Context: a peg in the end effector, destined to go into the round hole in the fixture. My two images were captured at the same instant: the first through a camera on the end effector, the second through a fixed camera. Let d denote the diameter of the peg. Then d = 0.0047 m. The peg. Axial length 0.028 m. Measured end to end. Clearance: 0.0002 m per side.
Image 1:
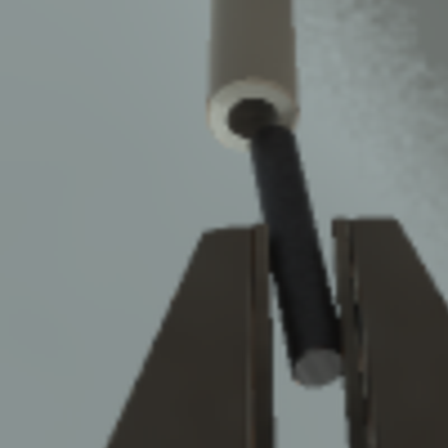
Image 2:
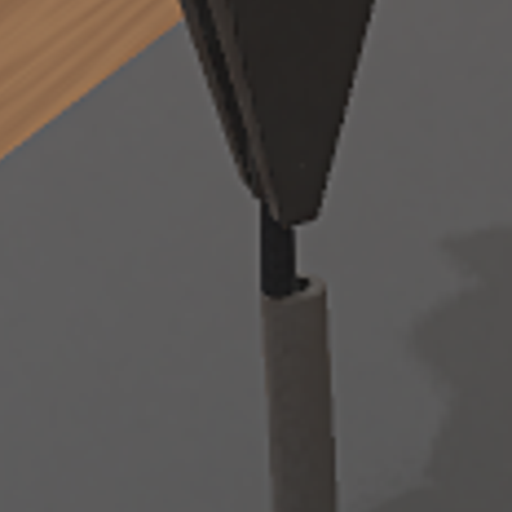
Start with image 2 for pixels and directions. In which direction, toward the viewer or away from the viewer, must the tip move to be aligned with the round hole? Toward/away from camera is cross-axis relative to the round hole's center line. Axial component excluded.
Away
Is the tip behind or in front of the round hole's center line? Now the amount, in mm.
In front, 3 mm
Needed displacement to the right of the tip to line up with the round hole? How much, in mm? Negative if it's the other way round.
2
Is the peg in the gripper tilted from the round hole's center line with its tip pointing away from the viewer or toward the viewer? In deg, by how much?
Away, 6°
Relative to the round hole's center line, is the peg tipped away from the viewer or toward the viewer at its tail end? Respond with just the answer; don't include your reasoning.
Toward
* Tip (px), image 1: (272, 142)
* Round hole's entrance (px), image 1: (253, 118)
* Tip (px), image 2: (278, 290)
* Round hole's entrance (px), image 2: (293, 284)
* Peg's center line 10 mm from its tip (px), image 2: (277, 226)
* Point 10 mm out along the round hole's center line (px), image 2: (289, 216)
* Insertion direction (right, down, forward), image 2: [0.03, 0.96, 0.26]
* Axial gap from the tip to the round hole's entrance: 0 mm
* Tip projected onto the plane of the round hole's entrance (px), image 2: (278, 293)
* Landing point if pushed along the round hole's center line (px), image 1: (272, 139)
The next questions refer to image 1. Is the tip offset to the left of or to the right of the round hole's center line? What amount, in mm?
Right, 2 mm
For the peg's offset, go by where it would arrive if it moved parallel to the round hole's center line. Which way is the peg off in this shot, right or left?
It's off to the right.
